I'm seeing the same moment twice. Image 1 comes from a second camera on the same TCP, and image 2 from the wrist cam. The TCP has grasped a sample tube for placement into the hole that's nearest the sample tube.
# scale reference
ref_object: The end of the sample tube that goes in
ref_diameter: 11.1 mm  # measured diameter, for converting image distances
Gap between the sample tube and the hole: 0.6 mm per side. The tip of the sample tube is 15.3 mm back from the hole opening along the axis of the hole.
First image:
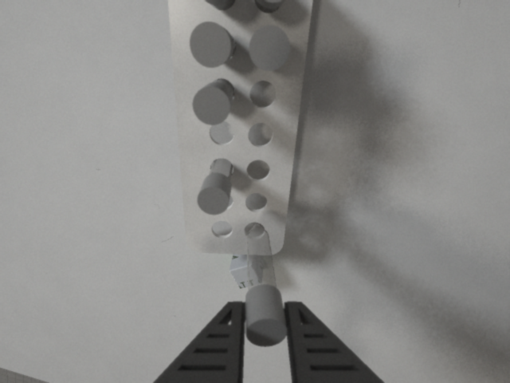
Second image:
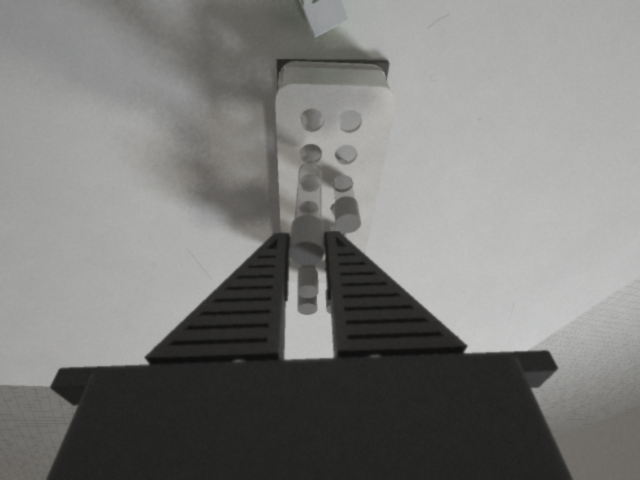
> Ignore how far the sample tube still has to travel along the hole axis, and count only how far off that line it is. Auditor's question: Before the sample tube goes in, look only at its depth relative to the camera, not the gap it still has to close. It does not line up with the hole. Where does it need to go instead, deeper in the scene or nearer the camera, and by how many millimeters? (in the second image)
Deeper in the scene, 5 mm
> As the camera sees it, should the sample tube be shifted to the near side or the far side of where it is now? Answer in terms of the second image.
the far side
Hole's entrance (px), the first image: (256, 202)
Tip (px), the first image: (256, 226)
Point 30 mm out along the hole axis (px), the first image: (256, 234)
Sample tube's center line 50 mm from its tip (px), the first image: (263, 303)
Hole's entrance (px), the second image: (310, 154)
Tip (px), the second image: (310, 160)
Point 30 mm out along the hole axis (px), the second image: (311, 187)
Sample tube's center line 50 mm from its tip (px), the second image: (307, 231)
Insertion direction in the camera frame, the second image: [-0.04, -0.71, 0.71]
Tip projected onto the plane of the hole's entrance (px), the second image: (310, 145)
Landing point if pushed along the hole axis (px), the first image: (256, 211)
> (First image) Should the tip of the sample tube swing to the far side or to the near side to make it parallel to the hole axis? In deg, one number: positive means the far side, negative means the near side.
-1
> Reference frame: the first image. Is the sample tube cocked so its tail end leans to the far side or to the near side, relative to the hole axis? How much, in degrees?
Near side, 1°
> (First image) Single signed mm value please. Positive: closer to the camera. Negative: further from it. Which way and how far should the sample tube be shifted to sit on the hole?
5
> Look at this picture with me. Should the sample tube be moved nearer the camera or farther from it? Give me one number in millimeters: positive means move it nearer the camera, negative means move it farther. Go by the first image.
+5 mm
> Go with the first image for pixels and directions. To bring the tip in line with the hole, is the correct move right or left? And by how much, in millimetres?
0 mm
